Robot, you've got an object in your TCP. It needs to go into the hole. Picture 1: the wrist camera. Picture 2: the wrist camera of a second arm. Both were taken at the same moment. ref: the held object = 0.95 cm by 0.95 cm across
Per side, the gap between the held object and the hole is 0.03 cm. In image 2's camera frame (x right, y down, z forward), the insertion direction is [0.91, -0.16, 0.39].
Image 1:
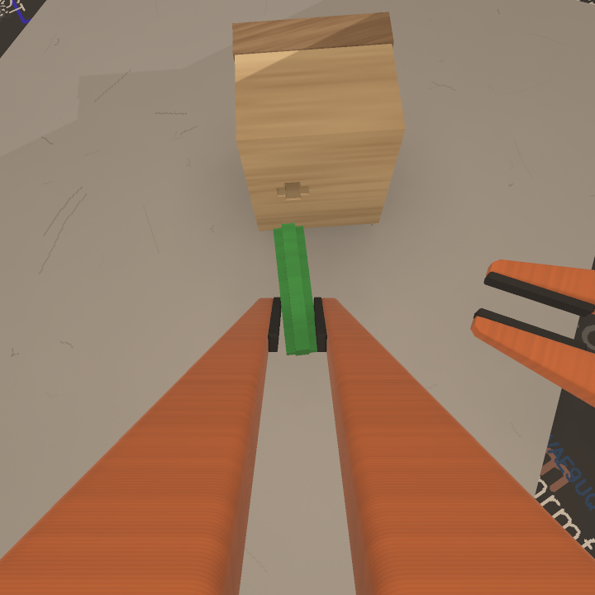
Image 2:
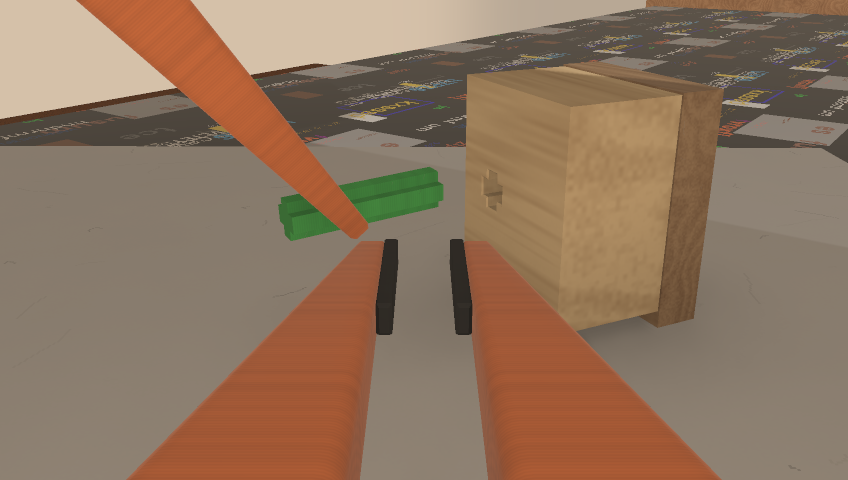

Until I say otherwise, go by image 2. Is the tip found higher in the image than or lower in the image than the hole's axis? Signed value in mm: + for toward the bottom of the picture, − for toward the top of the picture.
-3.2
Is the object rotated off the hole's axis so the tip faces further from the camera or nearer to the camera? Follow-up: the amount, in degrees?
2° further
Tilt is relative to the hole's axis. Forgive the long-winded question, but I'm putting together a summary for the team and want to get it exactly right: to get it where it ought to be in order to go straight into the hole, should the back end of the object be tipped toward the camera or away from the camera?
Away
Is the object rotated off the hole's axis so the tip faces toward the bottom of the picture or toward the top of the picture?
up
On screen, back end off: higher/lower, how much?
Lower, 4°
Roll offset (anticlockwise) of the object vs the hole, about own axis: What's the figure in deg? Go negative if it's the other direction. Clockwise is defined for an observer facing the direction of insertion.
-2
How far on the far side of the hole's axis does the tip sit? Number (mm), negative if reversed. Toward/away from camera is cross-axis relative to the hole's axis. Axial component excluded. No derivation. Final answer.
1.1
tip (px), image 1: [288, 230]
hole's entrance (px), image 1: [292, 191]
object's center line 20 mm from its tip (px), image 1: [295, 290]
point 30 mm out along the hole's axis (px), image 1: [297, 275]
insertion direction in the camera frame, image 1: [-0.06, -0.94, 0.32]
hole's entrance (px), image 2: [491, 190]
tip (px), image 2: [434, 186]
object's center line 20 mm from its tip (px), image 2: [361, 202]
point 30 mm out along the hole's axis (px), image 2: [384, 207]
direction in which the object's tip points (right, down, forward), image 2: [0.88, -0.22, 0.42]
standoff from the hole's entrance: 15.5 mm
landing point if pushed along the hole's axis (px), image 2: [487, 179]
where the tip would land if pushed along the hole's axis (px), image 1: [285, 187]
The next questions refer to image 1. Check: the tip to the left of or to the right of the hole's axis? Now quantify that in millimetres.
2.1 mm left
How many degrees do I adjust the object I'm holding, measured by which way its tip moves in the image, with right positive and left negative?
3°
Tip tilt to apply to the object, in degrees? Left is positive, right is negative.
-3°
